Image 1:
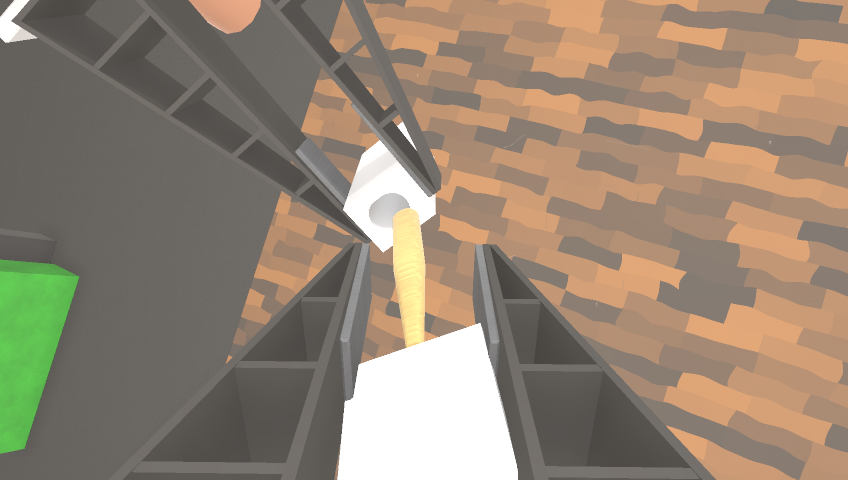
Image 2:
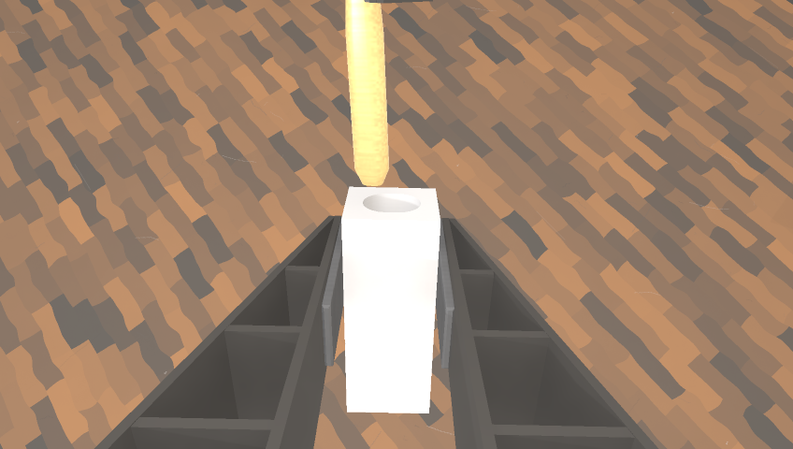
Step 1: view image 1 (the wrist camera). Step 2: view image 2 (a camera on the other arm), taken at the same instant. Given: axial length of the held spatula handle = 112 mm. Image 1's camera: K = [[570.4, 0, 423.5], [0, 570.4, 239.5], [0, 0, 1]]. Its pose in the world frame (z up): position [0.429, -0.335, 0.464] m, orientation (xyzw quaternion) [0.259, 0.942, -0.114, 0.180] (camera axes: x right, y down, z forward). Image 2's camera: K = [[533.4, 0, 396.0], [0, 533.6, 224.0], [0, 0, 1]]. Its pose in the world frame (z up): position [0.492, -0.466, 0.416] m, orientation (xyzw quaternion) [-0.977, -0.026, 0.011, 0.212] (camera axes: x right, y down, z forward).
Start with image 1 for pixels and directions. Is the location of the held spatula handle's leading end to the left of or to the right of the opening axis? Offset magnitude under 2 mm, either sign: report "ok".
Right
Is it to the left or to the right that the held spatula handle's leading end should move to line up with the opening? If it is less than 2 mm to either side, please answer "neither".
Left
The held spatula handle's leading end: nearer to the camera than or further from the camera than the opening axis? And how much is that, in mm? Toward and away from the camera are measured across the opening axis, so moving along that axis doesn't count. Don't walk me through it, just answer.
Nearer, 1.7 mm
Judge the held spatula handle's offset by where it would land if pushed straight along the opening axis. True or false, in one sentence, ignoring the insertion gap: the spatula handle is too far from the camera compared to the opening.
False, it is not too far from the camera.
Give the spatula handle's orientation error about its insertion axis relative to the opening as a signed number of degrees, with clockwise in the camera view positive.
19°
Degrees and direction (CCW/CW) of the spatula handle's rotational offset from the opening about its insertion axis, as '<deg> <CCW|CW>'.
19 CW
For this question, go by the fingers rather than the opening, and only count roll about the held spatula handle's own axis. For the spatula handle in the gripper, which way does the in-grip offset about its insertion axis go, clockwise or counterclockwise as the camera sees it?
counterclockwise
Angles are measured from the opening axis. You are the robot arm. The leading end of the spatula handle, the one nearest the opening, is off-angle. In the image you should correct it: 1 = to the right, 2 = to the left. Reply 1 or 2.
1
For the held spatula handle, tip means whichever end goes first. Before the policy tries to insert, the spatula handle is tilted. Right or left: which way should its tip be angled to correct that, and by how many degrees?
Right, 4 degrees
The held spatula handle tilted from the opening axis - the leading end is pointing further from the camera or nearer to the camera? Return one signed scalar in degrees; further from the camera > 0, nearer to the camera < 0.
+1
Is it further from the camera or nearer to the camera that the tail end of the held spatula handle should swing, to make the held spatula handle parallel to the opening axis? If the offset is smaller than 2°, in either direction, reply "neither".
neither
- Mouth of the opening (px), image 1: (389, 211)
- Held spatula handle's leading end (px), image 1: (405, 214)
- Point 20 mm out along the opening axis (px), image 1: (385, 238)
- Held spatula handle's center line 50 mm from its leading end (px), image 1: (411, 294)
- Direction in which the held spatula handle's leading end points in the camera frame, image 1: [-0.06, -0.44, 0.90]
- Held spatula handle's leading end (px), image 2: (372, 183)
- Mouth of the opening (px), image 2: (391, 202)
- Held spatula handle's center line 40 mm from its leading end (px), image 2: (363, 13)
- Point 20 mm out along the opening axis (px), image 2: (393, 124)
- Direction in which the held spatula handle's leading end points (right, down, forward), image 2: [0.03, 0.92, 0.39]
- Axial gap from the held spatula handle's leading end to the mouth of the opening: 4.0 mm
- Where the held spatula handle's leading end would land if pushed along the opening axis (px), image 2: (372, 198)
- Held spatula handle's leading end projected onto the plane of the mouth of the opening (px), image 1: (405, 209)
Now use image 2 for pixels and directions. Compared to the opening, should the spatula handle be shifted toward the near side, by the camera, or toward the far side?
Toward the near side, 2.9 mm.
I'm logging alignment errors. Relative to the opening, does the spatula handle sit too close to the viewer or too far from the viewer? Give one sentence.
It sits too far from the viewer.
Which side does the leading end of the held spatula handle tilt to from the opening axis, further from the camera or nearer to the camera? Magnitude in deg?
Nearer, 3°
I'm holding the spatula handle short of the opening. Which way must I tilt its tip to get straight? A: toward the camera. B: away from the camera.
B
